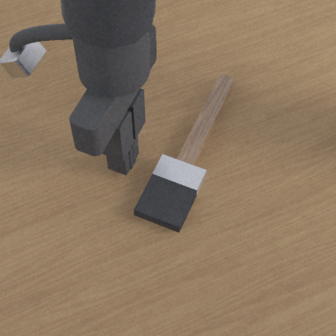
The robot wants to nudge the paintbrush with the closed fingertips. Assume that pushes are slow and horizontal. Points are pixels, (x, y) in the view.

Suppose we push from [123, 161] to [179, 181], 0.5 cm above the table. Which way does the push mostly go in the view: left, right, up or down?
right

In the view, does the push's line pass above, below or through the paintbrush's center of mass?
Below it

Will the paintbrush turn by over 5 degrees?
Yes.
